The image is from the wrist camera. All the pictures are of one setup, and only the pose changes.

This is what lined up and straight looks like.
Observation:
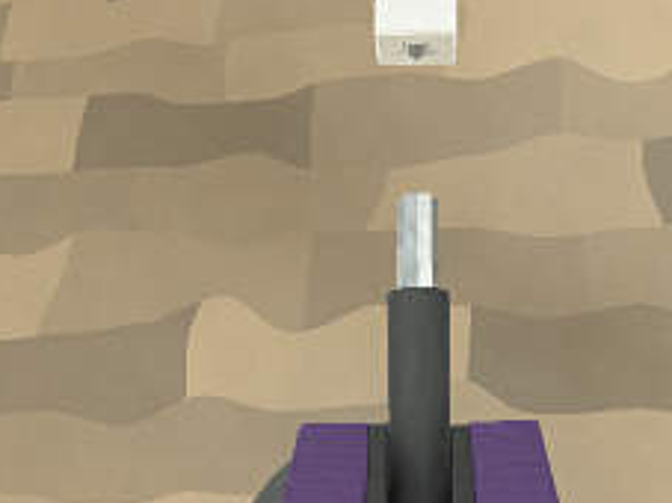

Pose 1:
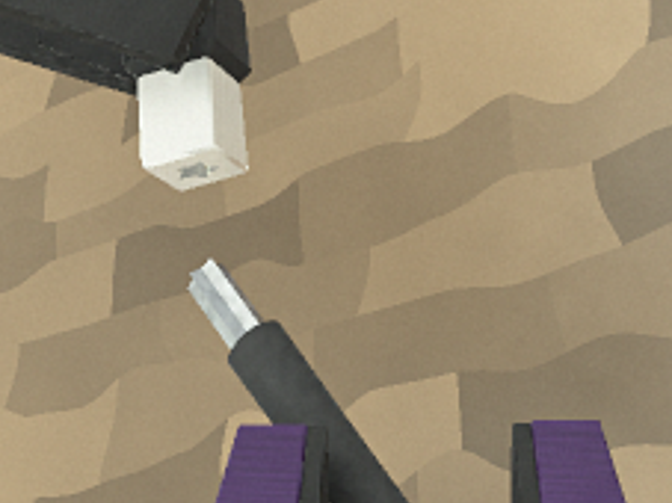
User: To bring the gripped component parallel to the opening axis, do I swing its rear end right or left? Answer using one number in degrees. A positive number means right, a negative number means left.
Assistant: -27.1
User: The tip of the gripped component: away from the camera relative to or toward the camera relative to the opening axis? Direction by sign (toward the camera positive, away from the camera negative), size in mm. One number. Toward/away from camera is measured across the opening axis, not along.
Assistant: +1.1
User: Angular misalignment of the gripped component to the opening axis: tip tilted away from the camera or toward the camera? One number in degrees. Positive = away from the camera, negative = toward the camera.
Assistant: +13.4
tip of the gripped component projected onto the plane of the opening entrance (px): x=195, y=167
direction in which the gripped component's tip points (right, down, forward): [-0.62, -0.59, 0.52]

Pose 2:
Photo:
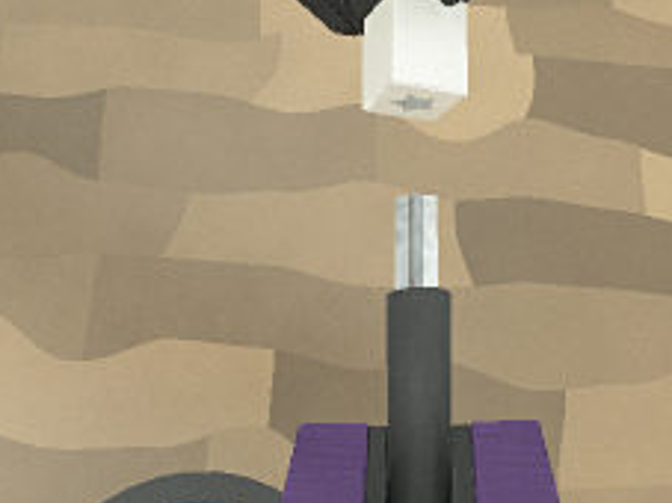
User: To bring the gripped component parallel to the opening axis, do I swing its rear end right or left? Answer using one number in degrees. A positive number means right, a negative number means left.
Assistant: +0.1
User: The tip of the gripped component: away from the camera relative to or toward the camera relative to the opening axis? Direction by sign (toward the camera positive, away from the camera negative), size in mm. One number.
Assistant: -0.1
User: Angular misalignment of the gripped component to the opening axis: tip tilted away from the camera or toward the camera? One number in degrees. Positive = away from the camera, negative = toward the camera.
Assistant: -0.3
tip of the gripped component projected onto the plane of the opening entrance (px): x=416, y=103
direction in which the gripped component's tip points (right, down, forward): [-0.02, -0.88, 0.48]

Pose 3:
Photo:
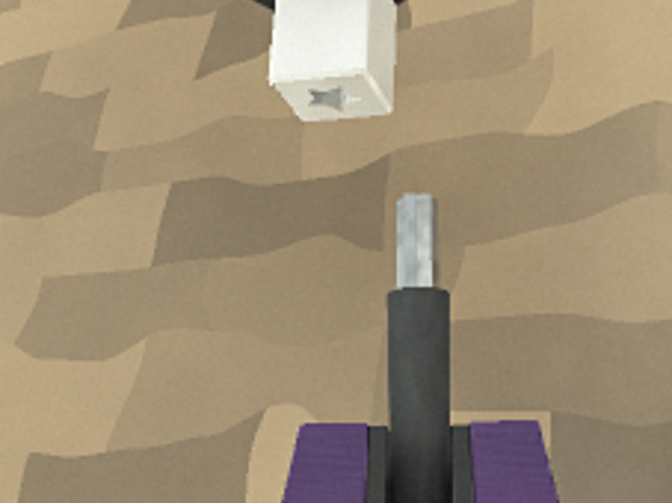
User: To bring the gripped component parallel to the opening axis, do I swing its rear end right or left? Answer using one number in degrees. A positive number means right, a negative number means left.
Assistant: -1.8
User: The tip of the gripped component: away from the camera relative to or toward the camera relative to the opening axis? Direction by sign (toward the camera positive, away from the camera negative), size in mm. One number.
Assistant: -23.9
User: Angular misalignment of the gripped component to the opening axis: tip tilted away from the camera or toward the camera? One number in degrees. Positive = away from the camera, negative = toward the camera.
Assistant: -3.4
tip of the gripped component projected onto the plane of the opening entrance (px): x=417, y=195
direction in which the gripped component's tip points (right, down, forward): [-0.02, -0.88, 0.48]

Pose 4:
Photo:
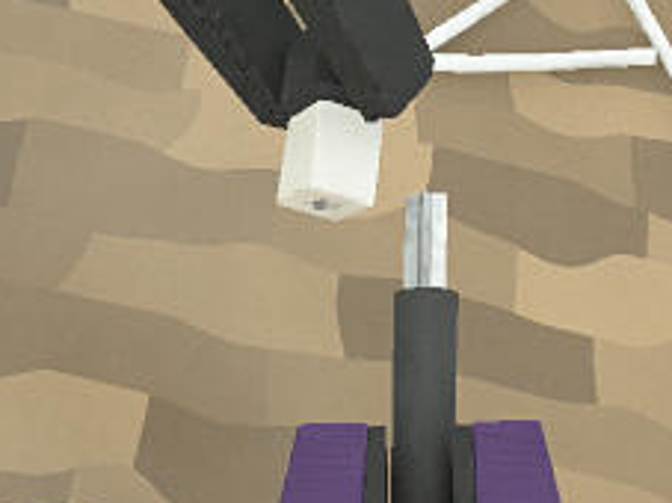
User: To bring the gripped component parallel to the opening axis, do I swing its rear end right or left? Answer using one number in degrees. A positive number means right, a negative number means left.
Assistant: -4.5
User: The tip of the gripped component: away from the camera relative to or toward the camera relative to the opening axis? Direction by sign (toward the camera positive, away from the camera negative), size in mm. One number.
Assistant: +21.1
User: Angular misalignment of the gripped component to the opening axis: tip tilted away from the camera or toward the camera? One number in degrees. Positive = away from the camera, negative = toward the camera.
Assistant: -3.1
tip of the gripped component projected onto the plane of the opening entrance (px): x=431, y=155
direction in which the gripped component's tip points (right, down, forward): [0.02, -0.89, 0.46]
